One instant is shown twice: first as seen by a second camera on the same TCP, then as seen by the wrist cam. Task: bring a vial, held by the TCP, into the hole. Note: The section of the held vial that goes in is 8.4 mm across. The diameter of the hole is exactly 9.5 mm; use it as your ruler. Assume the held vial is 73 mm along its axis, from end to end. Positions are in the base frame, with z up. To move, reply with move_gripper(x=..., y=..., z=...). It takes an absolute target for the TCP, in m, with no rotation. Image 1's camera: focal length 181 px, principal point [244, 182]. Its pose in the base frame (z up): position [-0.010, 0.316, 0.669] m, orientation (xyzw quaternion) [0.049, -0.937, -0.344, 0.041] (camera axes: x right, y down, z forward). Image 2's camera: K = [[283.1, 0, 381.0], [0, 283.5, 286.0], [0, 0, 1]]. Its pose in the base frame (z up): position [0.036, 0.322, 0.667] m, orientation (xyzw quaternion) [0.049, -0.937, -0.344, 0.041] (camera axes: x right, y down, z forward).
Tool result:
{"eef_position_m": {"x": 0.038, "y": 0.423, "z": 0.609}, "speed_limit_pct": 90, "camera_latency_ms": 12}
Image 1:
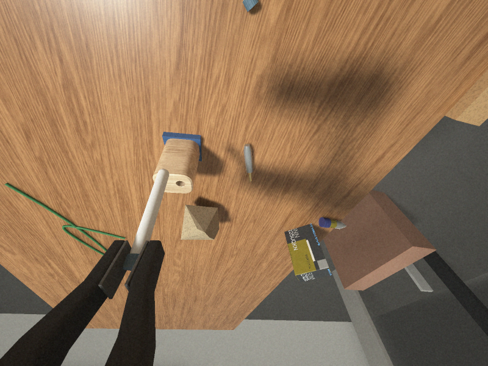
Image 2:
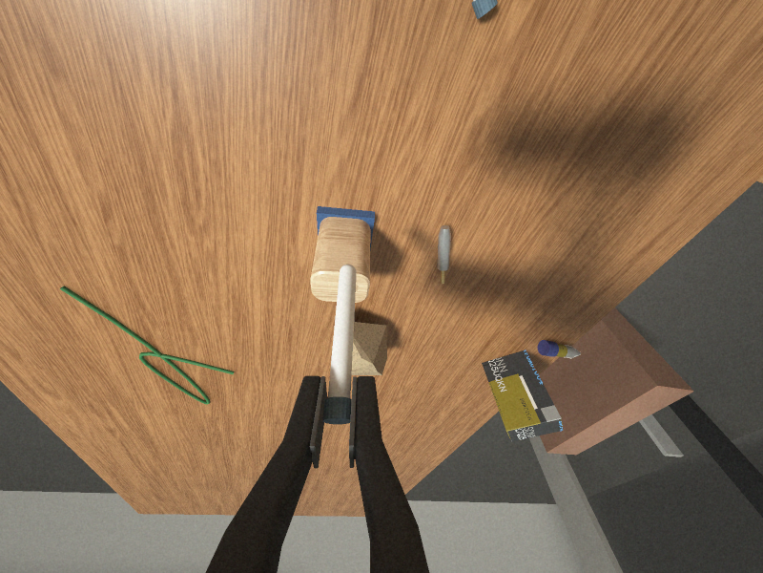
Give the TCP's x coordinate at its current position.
0.038
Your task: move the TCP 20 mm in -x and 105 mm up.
move_gripper(x=0.018, y=0.423, z=0.714)
